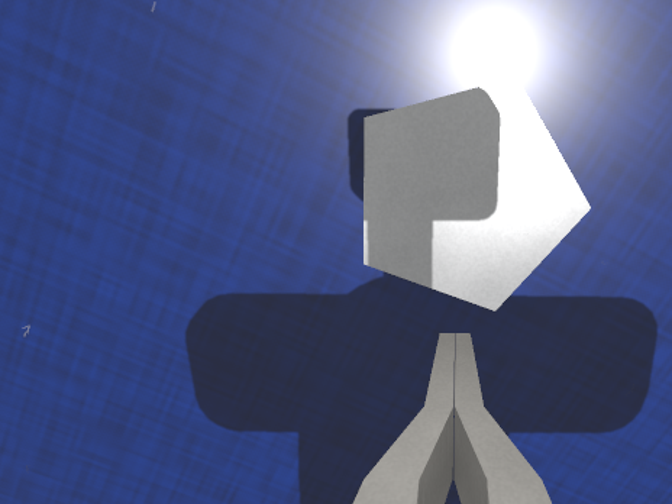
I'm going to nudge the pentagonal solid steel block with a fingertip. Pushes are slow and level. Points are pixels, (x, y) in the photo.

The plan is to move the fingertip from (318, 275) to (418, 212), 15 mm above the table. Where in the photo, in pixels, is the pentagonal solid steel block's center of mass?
(465, 185)

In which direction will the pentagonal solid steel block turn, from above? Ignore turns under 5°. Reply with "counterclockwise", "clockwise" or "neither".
neither
